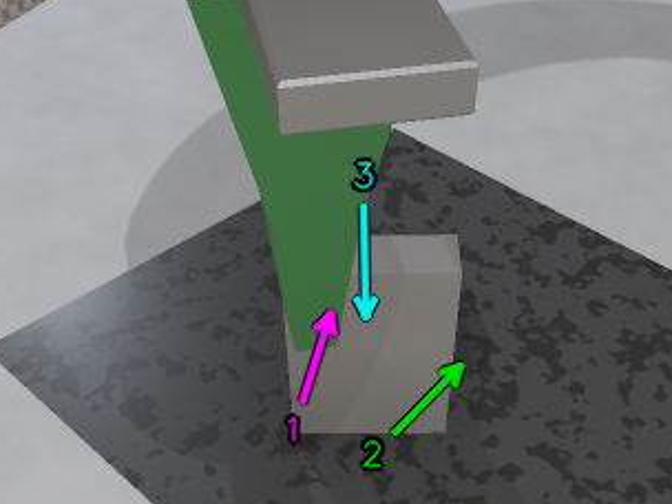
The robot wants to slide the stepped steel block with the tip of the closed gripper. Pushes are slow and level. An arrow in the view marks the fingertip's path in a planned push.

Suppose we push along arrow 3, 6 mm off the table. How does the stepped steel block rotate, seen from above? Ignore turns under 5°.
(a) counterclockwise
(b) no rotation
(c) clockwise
b
